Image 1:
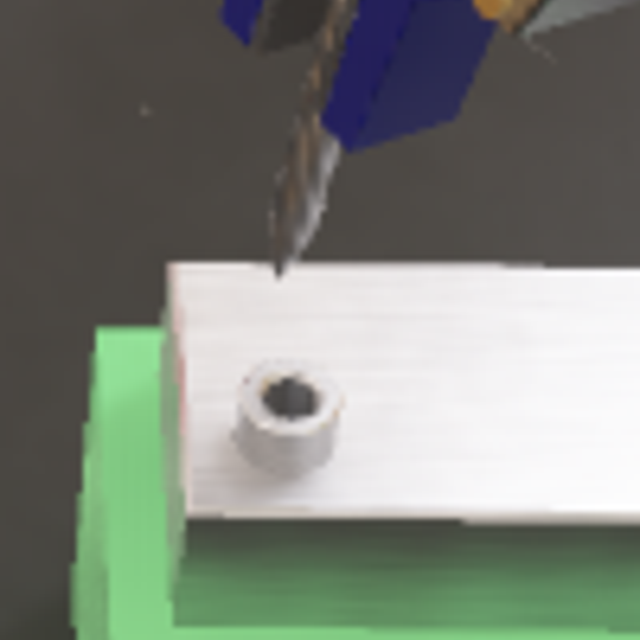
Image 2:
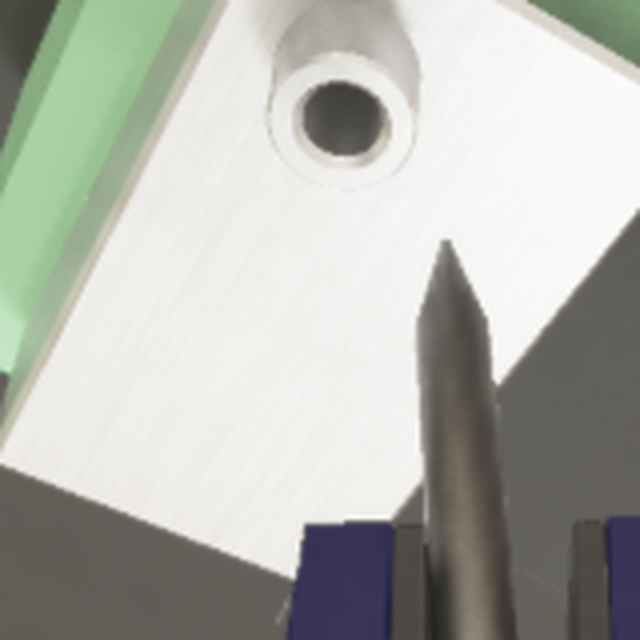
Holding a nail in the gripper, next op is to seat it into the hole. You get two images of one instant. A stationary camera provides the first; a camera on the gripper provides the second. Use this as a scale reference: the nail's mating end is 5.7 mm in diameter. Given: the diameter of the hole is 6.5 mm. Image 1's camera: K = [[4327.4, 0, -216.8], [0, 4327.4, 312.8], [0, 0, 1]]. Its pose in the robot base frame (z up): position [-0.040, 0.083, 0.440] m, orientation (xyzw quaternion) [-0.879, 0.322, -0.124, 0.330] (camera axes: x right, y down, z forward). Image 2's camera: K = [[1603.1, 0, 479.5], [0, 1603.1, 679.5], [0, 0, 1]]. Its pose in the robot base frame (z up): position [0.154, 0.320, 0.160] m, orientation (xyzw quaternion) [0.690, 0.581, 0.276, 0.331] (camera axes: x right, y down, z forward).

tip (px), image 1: [277, 277]
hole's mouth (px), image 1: [291, 395]
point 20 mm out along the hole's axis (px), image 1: [307, 283]
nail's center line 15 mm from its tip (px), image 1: [304, 178]
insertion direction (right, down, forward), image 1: [0.00, 0.66, 0.75]
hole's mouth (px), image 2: [341, 126]
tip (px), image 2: [445, 241]
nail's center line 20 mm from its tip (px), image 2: [461, 457]
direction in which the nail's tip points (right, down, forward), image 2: [-0.07, -0.89, 0.46]
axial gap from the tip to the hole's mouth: 11 mm
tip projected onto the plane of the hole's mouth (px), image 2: [448, 155]
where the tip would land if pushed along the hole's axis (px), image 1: [268, 340]
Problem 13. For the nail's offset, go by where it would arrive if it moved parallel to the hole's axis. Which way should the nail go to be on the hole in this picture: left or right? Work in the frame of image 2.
left
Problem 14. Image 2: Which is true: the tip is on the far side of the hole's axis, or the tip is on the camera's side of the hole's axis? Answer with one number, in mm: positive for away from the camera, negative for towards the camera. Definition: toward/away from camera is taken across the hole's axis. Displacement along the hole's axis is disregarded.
+2
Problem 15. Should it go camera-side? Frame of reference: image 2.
Yes.
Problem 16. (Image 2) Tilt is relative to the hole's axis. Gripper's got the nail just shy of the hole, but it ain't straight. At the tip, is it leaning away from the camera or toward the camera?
Toward
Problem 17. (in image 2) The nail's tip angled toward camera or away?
toward
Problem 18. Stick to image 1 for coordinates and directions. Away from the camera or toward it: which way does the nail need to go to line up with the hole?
toward
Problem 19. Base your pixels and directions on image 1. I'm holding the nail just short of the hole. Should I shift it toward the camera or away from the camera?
I should shift it toward the camera.
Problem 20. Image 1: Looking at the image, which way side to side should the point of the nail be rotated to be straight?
Right
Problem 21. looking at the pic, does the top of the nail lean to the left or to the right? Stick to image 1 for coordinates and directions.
right
